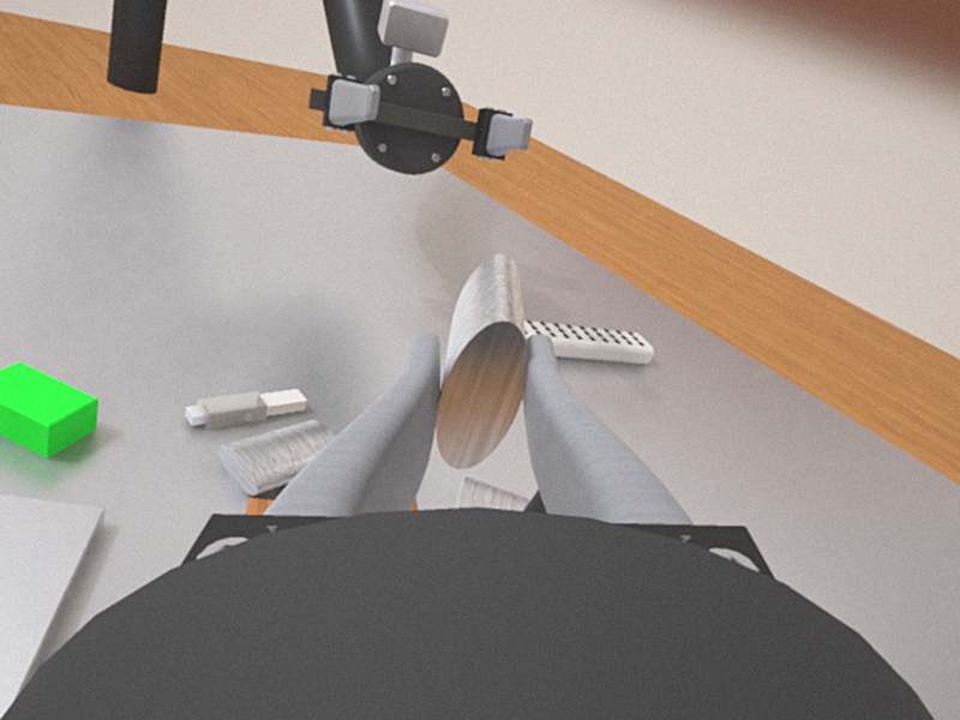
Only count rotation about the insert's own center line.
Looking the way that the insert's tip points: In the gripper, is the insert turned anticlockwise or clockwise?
clockwise

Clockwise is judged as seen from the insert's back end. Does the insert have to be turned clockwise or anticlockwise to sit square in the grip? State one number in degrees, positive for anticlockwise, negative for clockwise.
+17
